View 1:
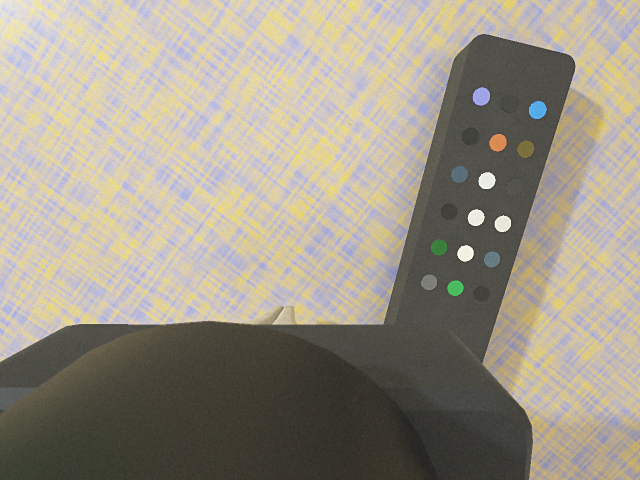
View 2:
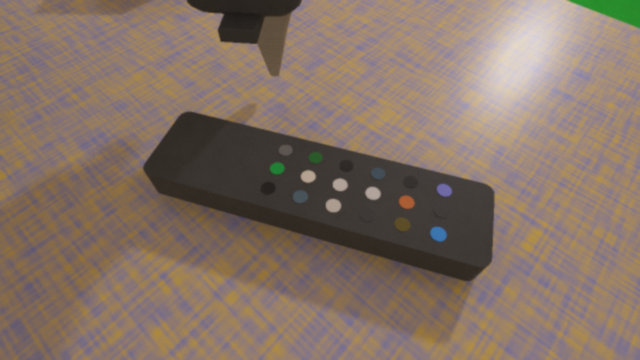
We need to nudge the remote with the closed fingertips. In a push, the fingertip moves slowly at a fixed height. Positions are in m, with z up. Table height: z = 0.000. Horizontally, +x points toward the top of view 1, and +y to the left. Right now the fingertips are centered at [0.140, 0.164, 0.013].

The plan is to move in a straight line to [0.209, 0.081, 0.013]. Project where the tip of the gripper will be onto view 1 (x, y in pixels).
[473, 157]

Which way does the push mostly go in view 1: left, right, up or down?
right

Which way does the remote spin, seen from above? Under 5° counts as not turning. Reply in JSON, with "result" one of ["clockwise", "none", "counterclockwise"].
{"result": "clockwise"}

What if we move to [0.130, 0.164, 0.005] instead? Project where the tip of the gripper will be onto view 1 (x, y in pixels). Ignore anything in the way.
[286, 324]

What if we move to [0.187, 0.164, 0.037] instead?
[275, 211]
